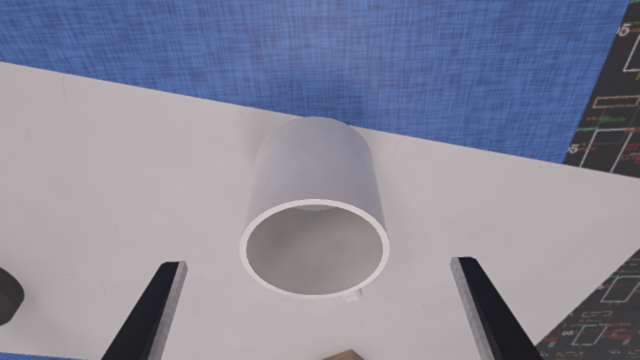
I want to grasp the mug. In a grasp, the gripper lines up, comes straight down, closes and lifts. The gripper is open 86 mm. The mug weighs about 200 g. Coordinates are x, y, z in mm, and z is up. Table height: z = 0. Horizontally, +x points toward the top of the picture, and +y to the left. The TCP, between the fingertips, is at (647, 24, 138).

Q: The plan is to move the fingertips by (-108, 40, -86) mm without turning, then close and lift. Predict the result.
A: A finger hits the mug on the way in.

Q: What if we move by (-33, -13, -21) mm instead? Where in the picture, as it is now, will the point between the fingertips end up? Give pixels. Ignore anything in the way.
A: (348, 274)

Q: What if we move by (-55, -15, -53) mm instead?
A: (346, 250)

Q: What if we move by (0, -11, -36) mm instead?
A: (344, 190)

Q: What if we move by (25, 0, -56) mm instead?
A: (317, 109)
